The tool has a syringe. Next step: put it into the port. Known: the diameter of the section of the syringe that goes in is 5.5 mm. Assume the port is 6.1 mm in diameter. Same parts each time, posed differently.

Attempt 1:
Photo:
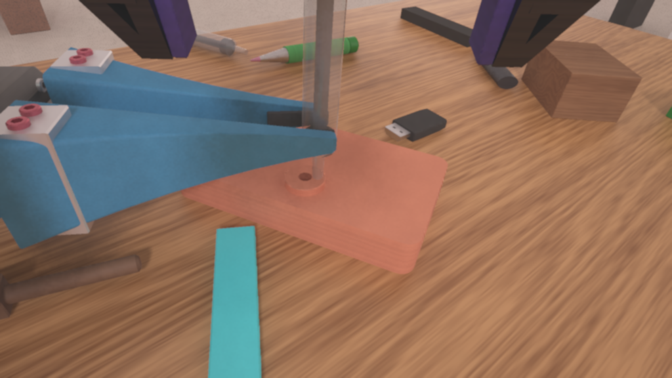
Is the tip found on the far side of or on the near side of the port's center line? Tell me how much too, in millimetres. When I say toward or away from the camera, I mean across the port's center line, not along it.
near side, 3 mm
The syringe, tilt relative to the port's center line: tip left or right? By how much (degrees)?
0°
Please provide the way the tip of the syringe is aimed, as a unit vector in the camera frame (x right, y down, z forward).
[-0.06, 0.77, 0.63]
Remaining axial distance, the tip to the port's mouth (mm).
3 mm

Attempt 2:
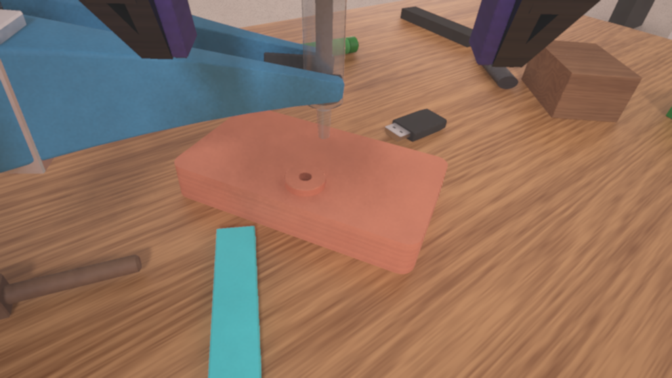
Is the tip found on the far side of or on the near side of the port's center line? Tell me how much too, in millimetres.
near side, 9 mm
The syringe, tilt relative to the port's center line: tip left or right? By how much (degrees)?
right, 2°
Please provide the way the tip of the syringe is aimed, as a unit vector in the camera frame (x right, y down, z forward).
[-0.02, 0.77, 0.63]
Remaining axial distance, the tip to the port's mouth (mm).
27 mm

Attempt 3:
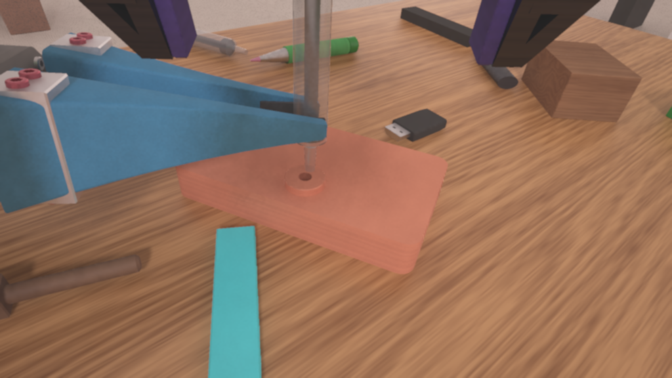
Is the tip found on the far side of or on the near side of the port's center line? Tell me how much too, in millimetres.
far side, 2 mm
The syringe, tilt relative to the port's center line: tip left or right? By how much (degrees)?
right, 1°
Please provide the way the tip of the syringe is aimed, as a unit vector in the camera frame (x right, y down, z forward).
[-0.05, 0.83, 0.55]
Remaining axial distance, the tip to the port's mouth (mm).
3 mm
